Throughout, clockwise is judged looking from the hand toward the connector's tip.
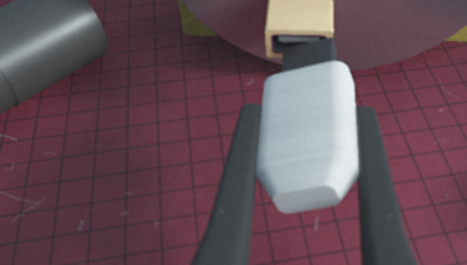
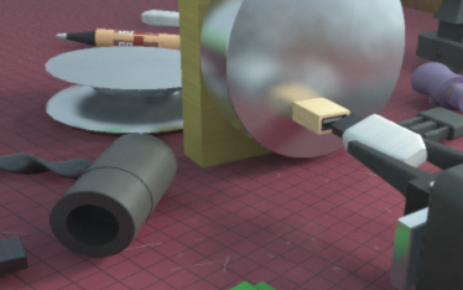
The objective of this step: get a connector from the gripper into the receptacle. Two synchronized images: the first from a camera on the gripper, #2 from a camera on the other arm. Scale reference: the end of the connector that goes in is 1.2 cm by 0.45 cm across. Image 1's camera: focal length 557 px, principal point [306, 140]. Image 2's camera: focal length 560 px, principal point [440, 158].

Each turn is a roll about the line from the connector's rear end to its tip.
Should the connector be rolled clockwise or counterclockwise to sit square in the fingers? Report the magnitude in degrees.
clockwise, 19 deg
